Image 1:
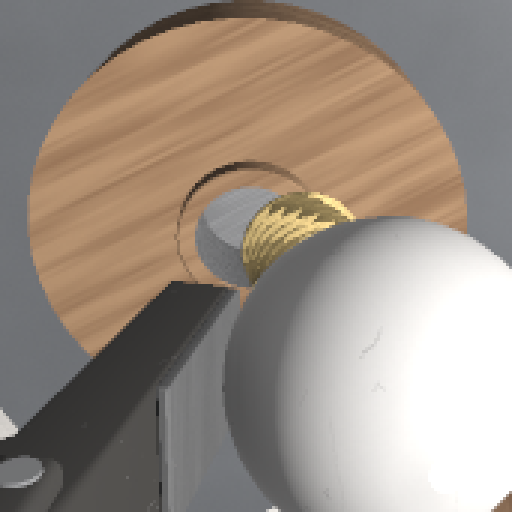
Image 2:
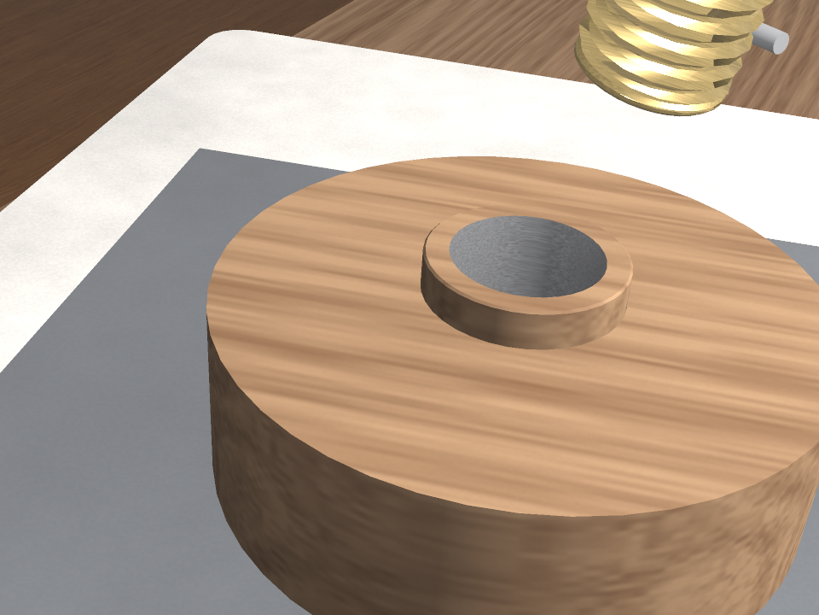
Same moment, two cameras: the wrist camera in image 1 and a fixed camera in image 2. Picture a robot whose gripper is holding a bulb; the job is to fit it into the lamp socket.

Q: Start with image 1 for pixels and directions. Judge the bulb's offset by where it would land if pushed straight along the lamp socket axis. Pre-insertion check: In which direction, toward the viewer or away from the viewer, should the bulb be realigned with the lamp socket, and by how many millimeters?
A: Away from the viewer, 11.4 mm
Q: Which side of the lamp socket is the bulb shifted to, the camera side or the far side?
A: The camera side, 11.4 mm.
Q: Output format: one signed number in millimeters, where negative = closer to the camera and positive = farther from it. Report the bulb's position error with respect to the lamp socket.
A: -11.4
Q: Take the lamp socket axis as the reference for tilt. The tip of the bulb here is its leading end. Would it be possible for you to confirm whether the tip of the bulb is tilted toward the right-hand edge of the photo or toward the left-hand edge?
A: It is tilted toward the left-hand edge.
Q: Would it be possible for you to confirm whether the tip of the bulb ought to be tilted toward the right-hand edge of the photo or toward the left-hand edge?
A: It ought to be tilted toward the right-hand edge.
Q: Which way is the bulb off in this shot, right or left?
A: It's off to the right.
